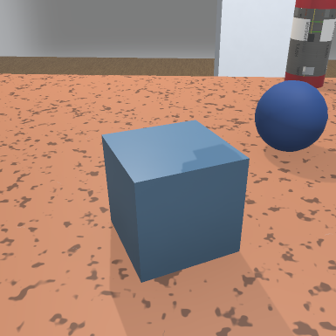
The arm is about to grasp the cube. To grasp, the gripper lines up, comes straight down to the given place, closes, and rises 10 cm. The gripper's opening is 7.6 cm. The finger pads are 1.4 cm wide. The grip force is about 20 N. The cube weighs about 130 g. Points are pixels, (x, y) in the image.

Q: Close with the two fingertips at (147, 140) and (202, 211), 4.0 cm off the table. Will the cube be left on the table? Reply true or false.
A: false
